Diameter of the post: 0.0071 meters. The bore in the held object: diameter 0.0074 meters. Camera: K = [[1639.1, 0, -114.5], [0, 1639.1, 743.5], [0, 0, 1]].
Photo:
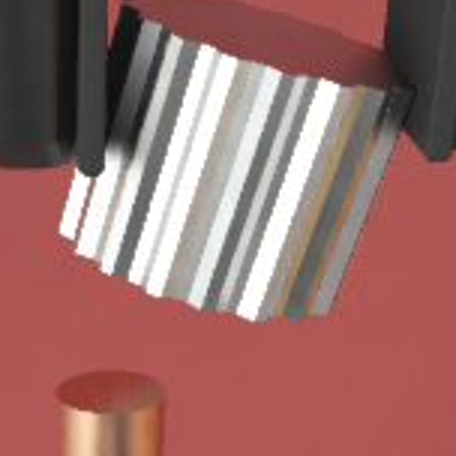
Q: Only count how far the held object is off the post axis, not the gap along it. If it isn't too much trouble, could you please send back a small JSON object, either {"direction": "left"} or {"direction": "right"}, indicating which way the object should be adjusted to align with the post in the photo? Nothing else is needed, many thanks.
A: {"direction": "left"}
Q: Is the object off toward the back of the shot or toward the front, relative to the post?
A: Toward the back
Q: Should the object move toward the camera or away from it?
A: toward
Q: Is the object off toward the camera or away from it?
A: away
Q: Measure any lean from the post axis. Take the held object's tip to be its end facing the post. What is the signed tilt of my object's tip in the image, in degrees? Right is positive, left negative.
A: -15°
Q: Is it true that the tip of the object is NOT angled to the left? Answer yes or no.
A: no
